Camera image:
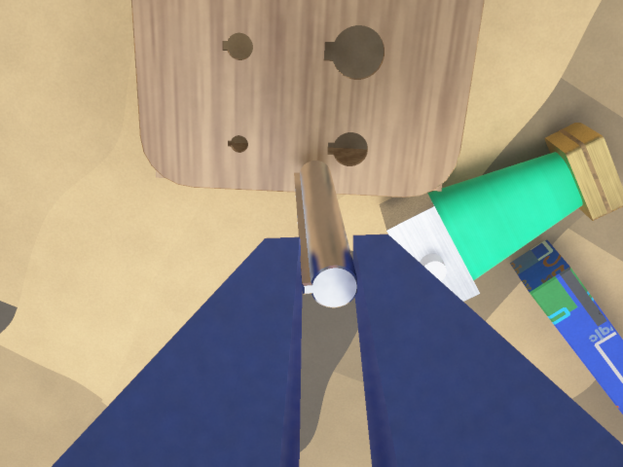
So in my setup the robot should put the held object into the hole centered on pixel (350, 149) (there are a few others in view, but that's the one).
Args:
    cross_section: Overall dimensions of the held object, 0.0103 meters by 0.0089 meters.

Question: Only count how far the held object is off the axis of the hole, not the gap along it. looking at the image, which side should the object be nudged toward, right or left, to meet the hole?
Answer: right
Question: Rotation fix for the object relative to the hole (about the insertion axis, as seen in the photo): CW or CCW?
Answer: CW
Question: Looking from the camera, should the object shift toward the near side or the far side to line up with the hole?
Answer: Near side
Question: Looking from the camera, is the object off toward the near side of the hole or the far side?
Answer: Far side
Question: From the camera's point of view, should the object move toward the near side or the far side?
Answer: Toward the near side.
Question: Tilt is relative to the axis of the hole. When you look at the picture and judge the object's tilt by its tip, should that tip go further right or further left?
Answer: The tip should go further right.
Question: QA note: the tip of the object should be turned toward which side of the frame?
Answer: Right
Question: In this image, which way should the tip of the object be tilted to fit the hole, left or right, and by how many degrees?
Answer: Right, 2 degrees
